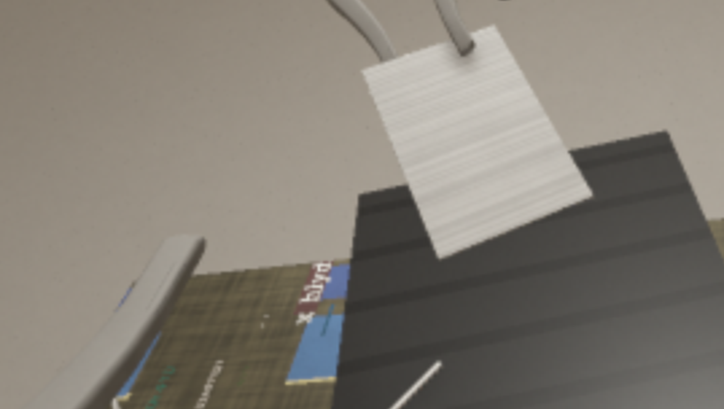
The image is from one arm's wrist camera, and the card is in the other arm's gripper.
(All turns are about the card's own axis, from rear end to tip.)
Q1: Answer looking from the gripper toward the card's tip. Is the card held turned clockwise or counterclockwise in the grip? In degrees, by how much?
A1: Counterclockwise, 13.5°
